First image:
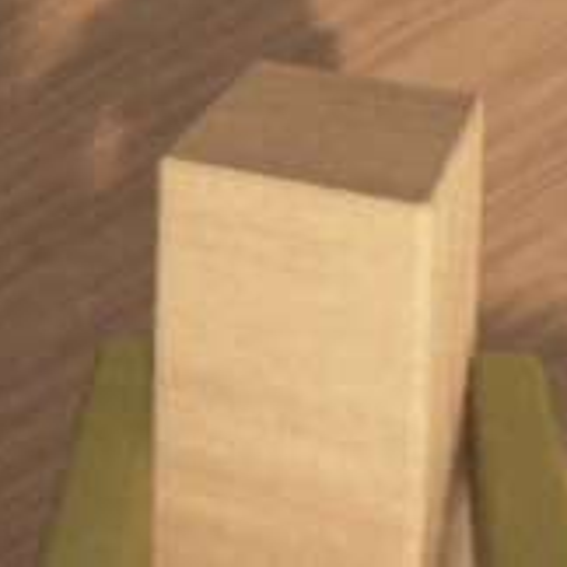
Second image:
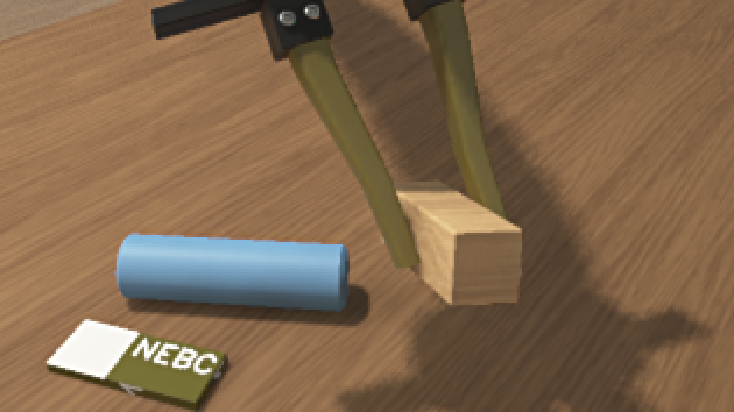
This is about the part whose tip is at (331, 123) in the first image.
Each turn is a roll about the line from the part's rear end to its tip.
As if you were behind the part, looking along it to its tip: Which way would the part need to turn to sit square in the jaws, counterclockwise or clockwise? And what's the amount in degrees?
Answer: Clockwise, 17°
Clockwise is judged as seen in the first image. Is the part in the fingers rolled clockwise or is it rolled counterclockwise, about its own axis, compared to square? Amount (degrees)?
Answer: Clockwise, 17°
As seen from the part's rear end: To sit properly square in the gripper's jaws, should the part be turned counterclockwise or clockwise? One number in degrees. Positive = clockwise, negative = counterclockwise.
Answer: +17
